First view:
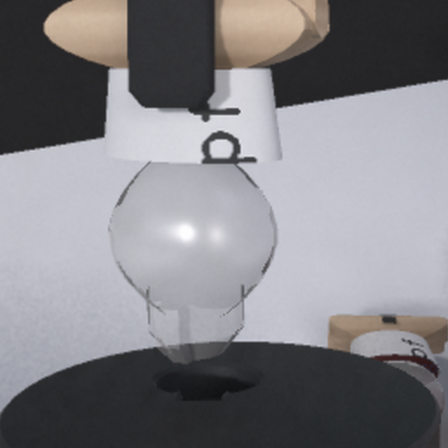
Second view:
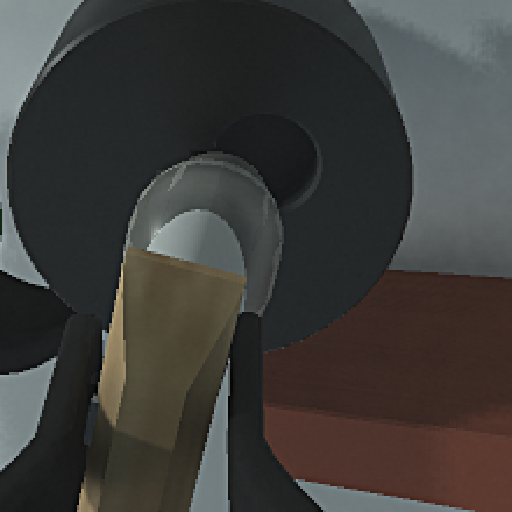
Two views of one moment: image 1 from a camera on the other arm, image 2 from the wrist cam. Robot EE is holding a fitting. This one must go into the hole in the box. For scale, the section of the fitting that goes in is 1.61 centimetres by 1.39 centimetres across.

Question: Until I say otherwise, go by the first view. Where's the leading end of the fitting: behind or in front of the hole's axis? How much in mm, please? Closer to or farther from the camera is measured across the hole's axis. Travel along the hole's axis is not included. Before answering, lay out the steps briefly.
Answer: The first view: tip at (197, 348), hole at (208, 377)
The second view: tip at (223, 184), hole at (264, 165)
Let g be the gap along the axis, d the offset away from the first view's camera, and s the offset to the right in the first view
s ≈ -1.6 mm
In the first view it looks 4.2 mm out along the axis: 0.95 g + 0.3 d = 4.2
In the second view it looks -5.9 mm across the axis (right is positive): 0.98 d + 0.2 s = -5.9
Solving: g = 6.2 mm, d = -5.7 mm
Answer: in front, 5.7 mm
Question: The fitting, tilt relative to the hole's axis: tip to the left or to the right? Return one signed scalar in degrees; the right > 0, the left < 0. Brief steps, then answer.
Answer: Tip at (197, 348)
30 mm back along its center line: (190, 142)
If it were straight, that would be at (194, 140)
The difference has a component of 4.1 px to the left
At about 7.24 px/mm, that's 4.1 / 7.24 = 0.6 mm
Its back end leans asin(0.6 / 30) = 1° that way, so its tip points to the right
Answer: 1
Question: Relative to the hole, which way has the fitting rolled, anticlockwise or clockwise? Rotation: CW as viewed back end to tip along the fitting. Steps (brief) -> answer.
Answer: Across its tip, its midline runs from (171, 344) to (224, 351)
Matched to the hole, that would run from (168, 348) to (226, 348)
So it's rolled about 17° clockwise
Answer: clockwise
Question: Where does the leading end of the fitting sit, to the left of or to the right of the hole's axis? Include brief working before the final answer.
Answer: Tip at (197, 348), hole at (208, 377)
Gap along the axis ≈ 6.2 mm
Pushed straight in, it lands at (197, 389)
Its miss has a component of 10.7 px to the left
Scale that way ≈ 6.71 px/mm
Offset = 10.7 / 6.71 = 1.6 mm
Answer: left
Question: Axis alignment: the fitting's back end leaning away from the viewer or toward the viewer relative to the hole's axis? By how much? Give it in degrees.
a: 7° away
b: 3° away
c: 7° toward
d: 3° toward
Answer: c
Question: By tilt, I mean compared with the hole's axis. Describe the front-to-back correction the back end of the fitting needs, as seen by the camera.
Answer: Leaning away from the camera
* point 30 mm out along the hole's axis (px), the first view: (206, 182)
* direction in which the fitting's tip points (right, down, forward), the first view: [0.00, 0.98, 0.21]
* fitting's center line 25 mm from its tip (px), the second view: (190, 291)
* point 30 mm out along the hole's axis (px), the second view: (266, 287)
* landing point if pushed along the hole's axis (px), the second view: (224, 163)
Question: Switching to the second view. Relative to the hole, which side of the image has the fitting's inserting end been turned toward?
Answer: Right
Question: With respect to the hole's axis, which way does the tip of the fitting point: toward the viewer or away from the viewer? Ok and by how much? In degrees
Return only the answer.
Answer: toward, 1°
